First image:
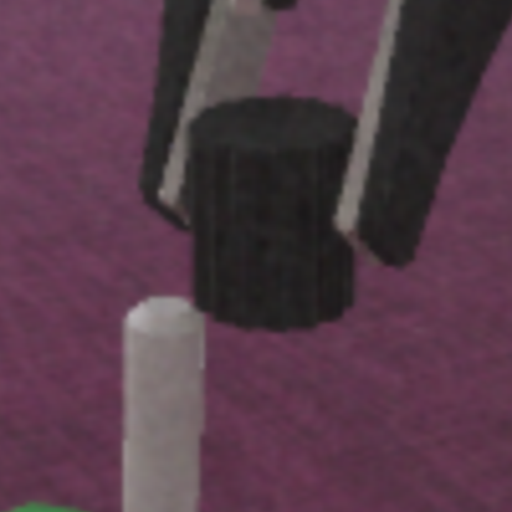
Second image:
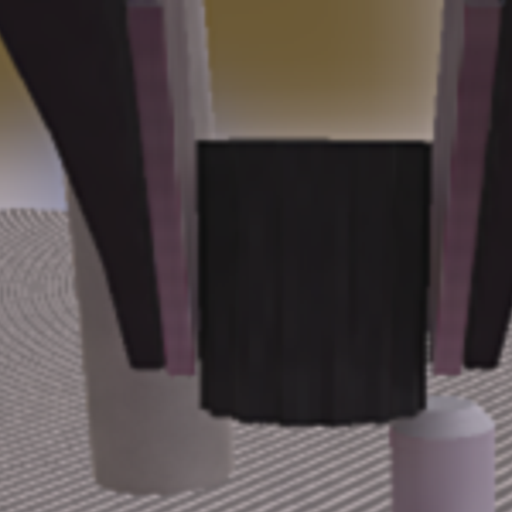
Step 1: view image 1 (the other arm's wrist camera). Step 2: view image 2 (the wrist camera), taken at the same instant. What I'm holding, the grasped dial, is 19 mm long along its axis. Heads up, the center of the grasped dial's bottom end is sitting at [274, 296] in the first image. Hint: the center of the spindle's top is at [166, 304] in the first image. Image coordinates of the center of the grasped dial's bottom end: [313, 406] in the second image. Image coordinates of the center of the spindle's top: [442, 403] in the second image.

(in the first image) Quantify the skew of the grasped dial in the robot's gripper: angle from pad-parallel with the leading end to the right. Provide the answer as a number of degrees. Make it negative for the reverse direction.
0
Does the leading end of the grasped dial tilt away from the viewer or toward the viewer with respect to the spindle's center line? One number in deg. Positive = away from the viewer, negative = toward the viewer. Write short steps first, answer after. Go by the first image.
If it were straight, the grasped dial would be seen about 67° from end-on
It's seen about 64° from end-on
Its rear end leans 67 - 64 = 3° toward the viewer, so its leading end points away from the viewer
So: 3
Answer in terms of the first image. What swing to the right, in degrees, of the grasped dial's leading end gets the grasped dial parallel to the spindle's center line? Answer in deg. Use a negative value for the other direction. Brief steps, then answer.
Leading end at [274, 296]
10 mm back along its center line: [273, 204]
If it were straight, that would be at [279, 202]
The difference has a component of 6.4 px to the left
At about 10.26 px/mm, that's 6.4 / 10.26 = 0.6 mm
Its rear end leans asin(0.6 / 10) = 3° that way, so its leading end points to the right
So: -3
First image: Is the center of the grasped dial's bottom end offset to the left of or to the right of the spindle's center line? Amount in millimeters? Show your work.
Leading end at [274, 296], spindle at [166, 304]
Gap along the axis ≈ 1.3 mm
Pushed straight on, it lands at [273, 307]
Its miss has a component of 107.2 px to the right
Scale that way ≈ 9.95 px/mm
Offset = 107.2 / 9.95 = 10.8 mm
So: Right, 10.8 mm
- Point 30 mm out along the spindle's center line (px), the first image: [175, 13]
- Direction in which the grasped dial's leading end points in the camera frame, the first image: [0.05, 0.92, 0.38]
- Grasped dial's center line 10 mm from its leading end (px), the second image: [313, 266]
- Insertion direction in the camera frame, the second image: [0.03, 0.94, 0.34]
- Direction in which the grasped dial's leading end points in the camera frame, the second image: [0.00, 0.96, 0.28]
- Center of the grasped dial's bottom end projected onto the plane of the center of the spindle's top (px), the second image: [313, 423]
